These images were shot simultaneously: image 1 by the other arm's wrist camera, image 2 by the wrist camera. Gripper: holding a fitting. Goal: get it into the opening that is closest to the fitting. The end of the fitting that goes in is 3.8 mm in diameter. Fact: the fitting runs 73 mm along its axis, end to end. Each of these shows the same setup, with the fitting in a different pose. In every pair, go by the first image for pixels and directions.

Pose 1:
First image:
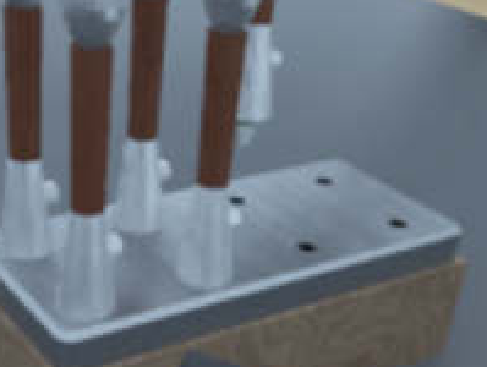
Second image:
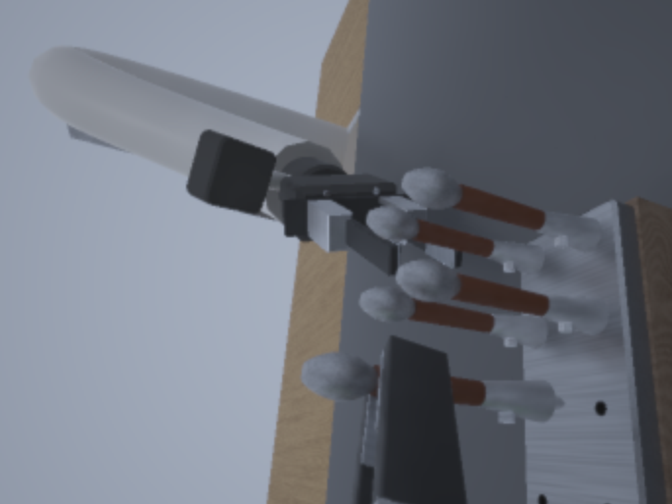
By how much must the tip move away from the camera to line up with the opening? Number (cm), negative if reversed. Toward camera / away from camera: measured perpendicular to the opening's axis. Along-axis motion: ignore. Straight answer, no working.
0.0
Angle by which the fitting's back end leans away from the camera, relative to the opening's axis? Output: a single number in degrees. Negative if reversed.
0.0
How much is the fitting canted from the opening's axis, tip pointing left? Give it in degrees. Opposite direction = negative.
0.0
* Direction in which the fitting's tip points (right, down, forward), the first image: [-0.06, 0.84, 0.53]

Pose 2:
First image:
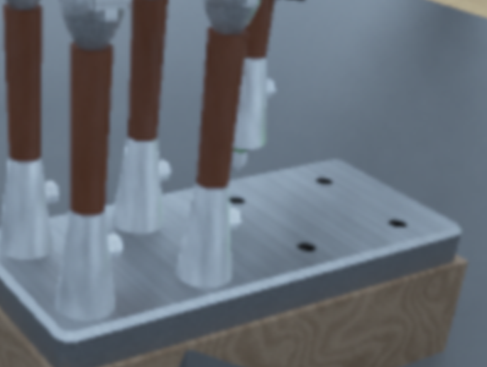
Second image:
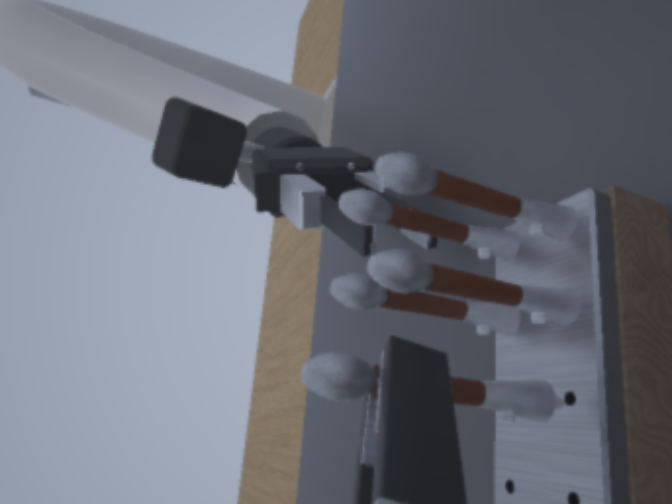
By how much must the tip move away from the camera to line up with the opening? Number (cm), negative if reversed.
-0.4
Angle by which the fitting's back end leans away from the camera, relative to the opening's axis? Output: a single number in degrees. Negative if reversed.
-3.2
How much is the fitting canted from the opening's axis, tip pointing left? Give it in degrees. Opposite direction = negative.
0.9
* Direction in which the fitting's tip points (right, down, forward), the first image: [-0.07, 0.81, 0.58]

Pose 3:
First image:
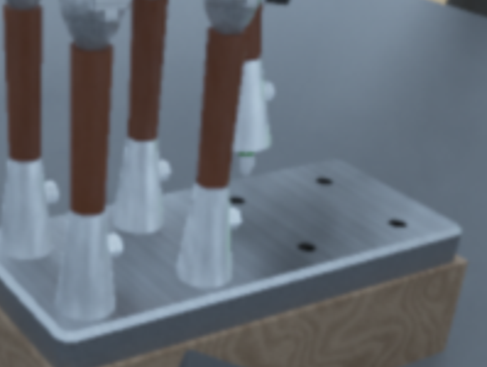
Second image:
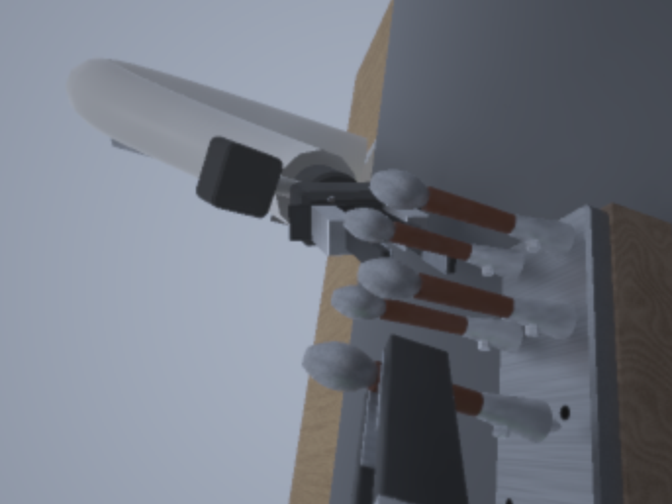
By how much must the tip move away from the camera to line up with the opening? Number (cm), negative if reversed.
-0.5
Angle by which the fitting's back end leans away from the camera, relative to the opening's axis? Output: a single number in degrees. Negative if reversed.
0.2
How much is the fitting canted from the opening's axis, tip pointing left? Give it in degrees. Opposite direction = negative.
-6.1
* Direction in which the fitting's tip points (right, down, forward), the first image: [0.04, 0.85, 0.52]

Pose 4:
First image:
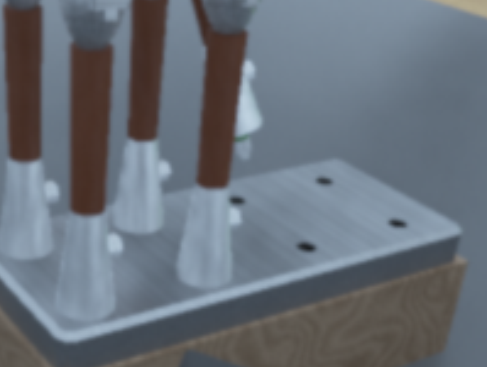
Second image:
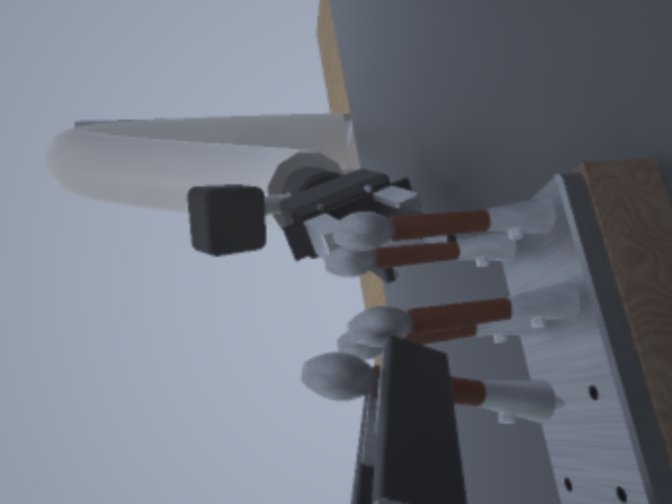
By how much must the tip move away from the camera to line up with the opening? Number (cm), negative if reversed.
-0.1
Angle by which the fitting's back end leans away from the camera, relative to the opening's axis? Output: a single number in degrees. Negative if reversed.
0.6
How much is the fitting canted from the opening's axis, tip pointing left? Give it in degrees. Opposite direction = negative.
-19.1
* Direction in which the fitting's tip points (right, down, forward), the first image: [0.26, 0.84, 0.48]

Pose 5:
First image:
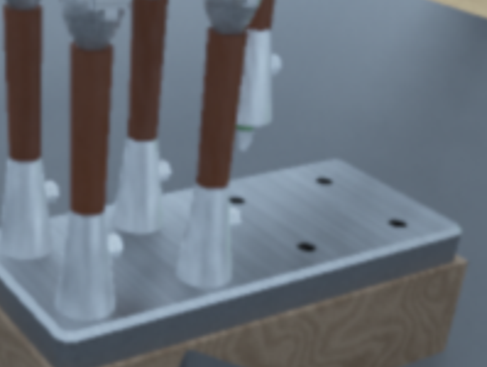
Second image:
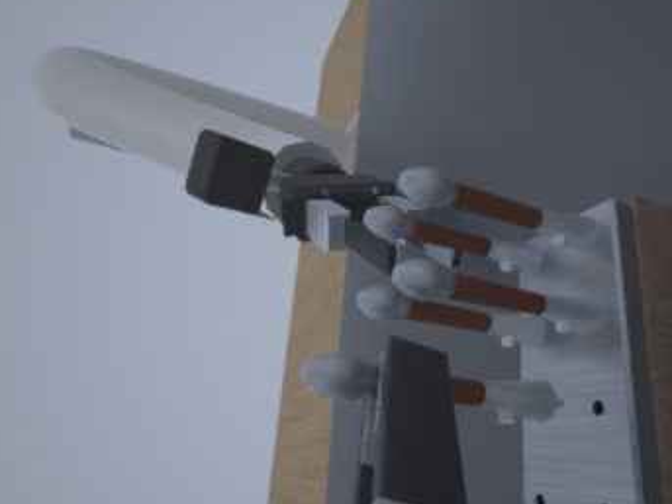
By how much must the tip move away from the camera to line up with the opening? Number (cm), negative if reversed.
0.0
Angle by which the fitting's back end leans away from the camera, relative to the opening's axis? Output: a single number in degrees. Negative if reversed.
0.1
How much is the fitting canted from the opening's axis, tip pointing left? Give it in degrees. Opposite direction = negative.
0.0
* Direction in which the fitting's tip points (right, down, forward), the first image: [-0.06, 0.84, 0.53]

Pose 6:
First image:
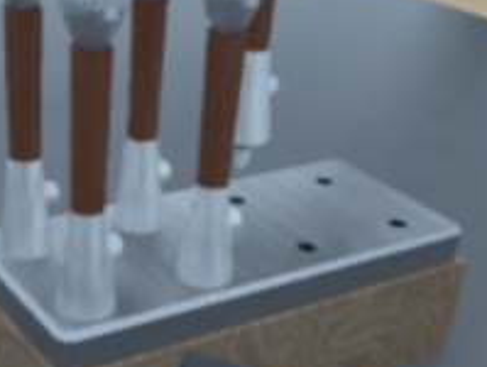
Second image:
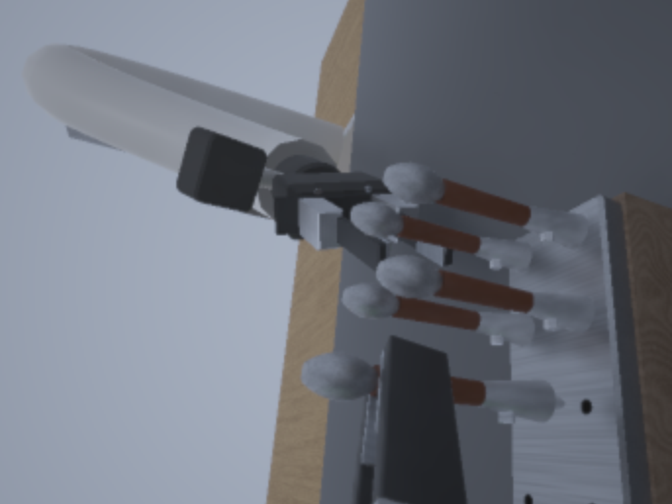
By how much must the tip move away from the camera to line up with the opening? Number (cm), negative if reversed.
0.0
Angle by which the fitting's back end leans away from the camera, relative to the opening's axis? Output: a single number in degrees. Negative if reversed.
0.0
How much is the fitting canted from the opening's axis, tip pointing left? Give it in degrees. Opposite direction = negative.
0.0
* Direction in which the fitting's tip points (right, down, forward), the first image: [-0.06, 0.84, 0.53]
